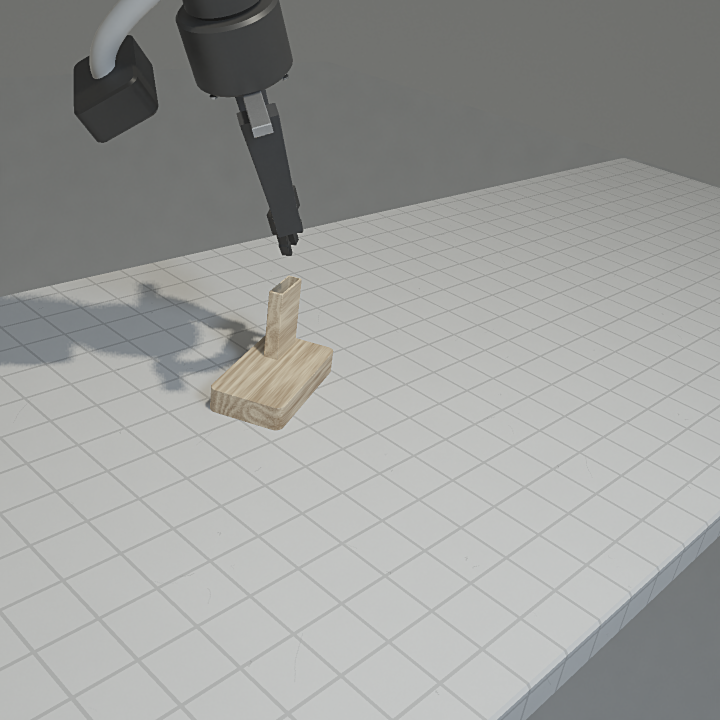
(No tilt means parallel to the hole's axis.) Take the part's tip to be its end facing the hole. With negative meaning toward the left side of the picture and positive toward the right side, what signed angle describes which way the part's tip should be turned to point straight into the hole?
-17°

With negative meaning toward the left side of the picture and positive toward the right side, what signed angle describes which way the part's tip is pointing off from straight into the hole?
+17°

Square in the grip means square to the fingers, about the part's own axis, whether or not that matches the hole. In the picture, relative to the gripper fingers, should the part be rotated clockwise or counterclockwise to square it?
It should be rotated counterclockwise.

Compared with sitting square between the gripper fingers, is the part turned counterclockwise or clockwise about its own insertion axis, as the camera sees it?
Clockwise

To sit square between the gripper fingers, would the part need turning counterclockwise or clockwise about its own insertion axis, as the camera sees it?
Counterclockwise

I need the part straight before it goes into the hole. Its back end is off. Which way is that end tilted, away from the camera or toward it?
Toward the camera.

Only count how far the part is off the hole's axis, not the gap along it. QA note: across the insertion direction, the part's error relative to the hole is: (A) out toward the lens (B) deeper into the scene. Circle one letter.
B

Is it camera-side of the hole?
No.

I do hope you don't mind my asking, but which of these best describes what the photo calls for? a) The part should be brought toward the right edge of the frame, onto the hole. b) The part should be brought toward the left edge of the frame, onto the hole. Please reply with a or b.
b

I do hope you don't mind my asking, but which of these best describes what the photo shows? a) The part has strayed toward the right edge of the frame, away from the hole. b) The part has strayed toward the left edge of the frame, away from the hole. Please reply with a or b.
a
